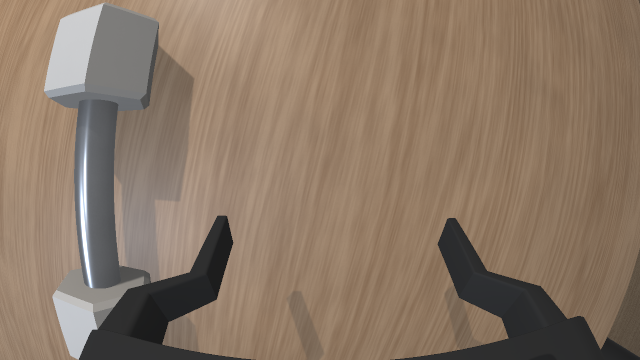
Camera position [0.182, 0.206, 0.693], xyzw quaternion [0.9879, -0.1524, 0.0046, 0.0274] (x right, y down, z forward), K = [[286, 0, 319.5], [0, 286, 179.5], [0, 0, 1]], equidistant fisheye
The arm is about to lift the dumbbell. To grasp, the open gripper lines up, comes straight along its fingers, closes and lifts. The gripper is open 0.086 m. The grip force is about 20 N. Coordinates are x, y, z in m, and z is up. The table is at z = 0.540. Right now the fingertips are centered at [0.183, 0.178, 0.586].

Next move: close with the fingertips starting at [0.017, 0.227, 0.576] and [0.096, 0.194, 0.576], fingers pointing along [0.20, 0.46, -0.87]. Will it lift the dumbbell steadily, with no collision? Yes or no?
No
